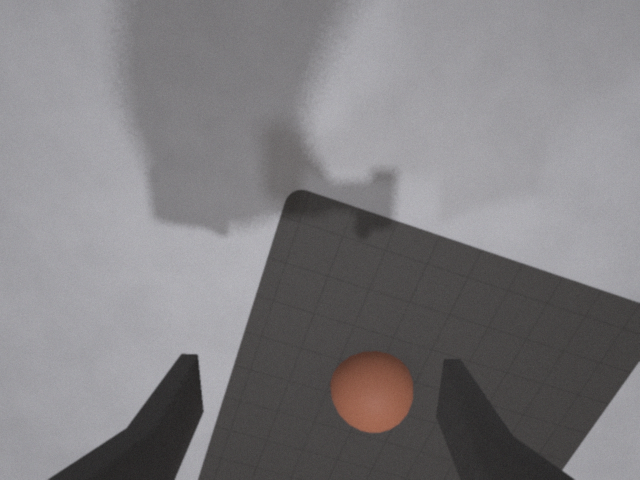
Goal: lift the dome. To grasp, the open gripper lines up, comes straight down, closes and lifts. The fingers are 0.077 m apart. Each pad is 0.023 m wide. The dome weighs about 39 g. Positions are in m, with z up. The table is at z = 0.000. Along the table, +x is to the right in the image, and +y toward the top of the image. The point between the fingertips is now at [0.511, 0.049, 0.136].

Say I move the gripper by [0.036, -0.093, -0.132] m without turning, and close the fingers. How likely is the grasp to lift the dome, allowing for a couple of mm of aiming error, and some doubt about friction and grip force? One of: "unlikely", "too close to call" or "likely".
likely
